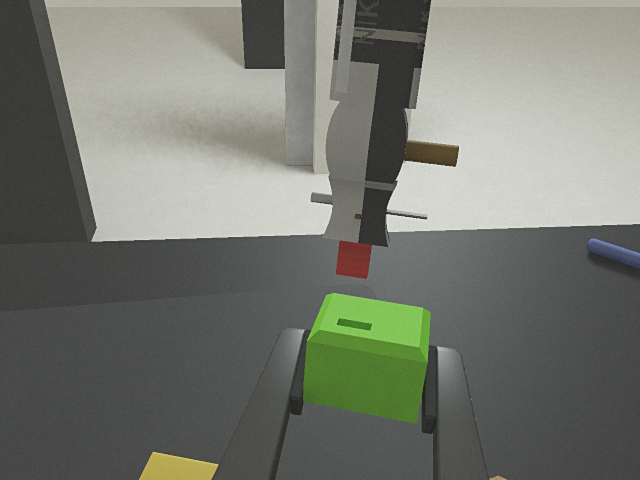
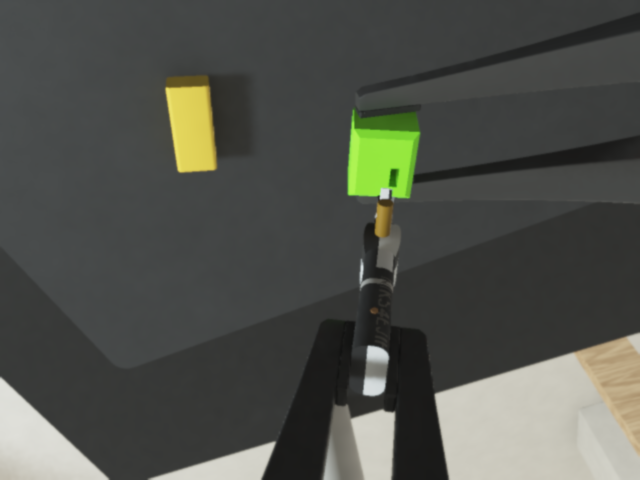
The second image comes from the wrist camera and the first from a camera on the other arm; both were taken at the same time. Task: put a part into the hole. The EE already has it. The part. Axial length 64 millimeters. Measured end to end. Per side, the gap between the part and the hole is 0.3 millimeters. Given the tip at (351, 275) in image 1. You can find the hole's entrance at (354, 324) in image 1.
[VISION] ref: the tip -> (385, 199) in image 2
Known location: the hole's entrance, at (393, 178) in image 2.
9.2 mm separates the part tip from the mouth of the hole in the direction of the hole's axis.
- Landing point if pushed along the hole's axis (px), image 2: (384, 182)
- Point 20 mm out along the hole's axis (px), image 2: (398, 216)
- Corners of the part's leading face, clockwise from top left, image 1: (337, 270), (367, 275), (366, 279), (335, 274)
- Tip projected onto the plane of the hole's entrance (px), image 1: (347, 316)
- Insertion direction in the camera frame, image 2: [0.04, -0.62, 0.79]
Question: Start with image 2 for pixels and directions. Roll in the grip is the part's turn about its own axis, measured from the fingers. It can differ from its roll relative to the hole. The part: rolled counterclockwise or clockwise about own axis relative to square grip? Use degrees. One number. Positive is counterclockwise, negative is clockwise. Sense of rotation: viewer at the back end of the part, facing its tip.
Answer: 0
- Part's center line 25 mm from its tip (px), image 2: (380, 253)
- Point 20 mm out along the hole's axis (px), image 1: (365, 230)
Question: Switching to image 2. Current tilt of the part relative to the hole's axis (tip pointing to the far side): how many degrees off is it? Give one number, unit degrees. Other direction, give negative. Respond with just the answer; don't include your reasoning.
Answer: 1
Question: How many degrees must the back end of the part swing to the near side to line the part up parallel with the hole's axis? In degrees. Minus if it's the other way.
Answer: -1
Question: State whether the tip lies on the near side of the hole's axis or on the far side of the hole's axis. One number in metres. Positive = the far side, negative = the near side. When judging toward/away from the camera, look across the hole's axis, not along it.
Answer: 0.001
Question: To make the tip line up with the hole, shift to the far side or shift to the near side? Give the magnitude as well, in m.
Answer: 0.001 m to the near side
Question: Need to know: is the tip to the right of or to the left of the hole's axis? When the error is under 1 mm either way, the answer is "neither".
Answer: Left
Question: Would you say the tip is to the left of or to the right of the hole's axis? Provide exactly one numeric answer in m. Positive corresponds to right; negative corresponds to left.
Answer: -0.003
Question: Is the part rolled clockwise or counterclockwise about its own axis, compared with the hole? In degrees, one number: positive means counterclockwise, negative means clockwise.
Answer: 1
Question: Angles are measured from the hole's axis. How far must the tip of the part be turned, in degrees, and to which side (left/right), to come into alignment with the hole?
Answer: 6 degrees, left
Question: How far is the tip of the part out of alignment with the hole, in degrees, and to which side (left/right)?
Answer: 6 degrees, right
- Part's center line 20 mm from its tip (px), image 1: (364, 174)
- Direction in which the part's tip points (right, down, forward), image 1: [-0.10, 0.95, 0.29]
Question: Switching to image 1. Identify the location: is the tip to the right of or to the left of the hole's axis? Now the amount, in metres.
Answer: 0.002 m left
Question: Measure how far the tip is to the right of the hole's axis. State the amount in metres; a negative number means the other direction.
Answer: -0.002
